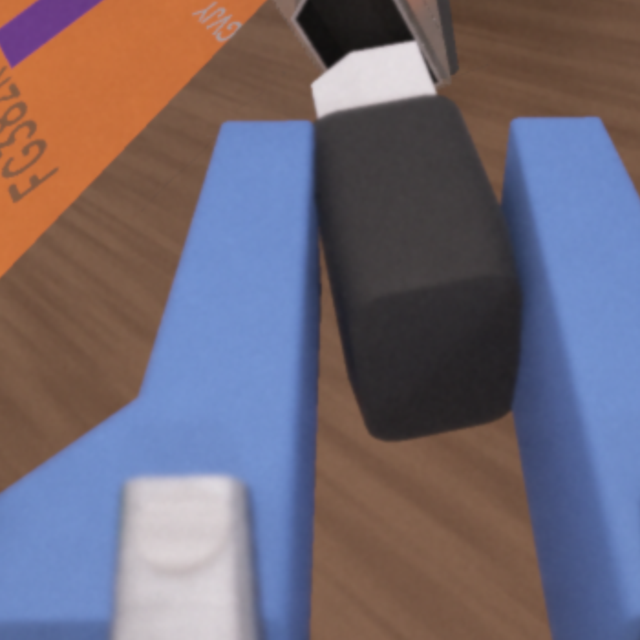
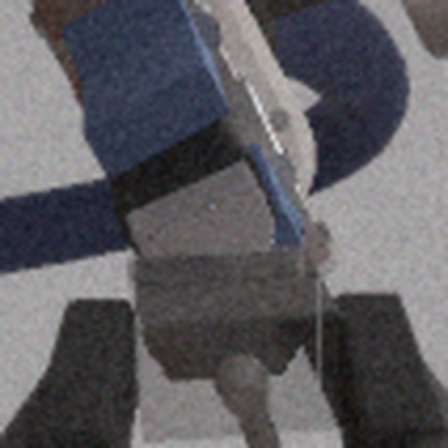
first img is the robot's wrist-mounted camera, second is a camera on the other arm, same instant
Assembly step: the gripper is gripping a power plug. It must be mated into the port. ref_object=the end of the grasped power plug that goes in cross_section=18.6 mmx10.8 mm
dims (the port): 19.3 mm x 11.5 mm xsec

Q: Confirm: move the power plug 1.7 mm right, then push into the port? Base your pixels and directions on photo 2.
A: Not yet. That move goes the wrong way. Swing the power plug's back end 2° right and 7° away from the camera, pivoting on its leading end. Roll it 21° counterclockwise, as seen from its back end. Move the power plug 1.7 mm left. Then push it straight in.
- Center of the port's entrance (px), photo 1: [363, 42]
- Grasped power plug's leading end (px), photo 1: [370, 124]
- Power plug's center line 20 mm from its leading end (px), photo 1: [408, 258]
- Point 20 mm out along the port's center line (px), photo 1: [369, 142]
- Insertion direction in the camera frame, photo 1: [-0.04, -0.69, 0.72]
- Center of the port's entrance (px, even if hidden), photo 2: [216, 302]
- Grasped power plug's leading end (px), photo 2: [212, 247]
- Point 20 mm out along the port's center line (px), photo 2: [200, 252]
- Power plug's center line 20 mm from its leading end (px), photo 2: [187, 192]
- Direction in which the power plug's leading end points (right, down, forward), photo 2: [0.16, 0.46, -0.87]
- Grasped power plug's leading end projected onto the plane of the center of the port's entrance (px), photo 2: [228, 295]
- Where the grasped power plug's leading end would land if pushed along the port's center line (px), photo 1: [363, 29]
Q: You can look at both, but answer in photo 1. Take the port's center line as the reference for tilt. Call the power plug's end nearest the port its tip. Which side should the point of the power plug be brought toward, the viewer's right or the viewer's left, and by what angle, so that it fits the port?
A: The viewer's right, 8°
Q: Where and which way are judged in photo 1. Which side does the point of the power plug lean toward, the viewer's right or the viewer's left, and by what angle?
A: The viewer's left, 8°
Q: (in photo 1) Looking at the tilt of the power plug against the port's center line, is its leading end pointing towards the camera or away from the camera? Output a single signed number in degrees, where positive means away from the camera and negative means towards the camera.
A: -1
